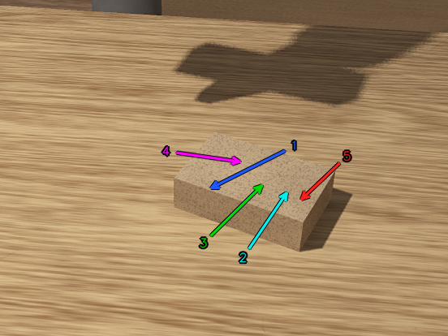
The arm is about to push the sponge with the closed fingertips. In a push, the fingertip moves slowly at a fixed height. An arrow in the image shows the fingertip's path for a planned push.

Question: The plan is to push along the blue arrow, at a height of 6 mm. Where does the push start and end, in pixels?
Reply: From (284, 151) to (211, 187)

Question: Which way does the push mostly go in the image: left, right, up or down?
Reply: left

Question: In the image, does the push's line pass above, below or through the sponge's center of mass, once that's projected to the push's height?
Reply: Above it

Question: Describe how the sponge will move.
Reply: It slides, and turns counterclockwise by about 40° (seen from above).
